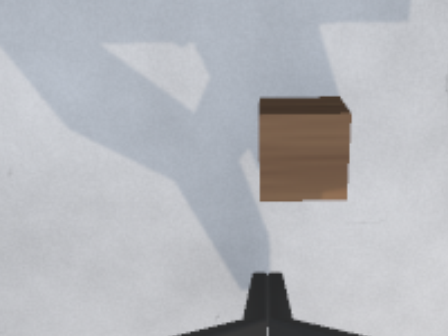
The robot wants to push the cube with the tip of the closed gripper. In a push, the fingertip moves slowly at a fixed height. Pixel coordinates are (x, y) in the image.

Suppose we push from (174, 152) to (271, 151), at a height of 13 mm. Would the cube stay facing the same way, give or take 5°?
Yes.
